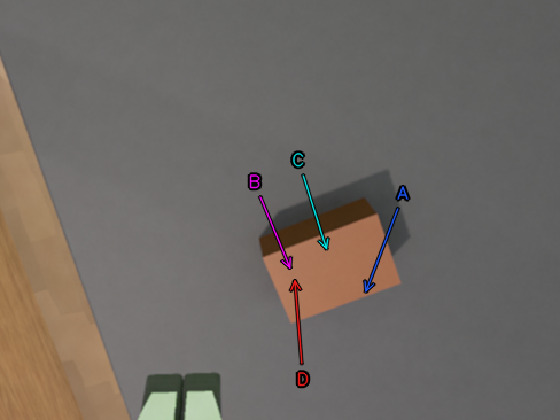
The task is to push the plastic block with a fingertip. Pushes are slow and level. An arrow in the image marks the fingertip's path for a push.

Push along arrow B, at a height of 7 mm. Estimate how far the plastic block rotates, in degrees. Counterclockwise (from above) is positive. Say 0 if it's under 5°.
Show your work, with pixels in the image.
The push goes from [260, 196] to [289, 267].
In the image, it goes mostly down.
The center of mass is at [328, 259]. Projected to the push's height, it's at [325, 254].
The push's line passes left of the center of mass.
Pushing down, left of the center of mass, turns it counterclockwise.
Answer: 40
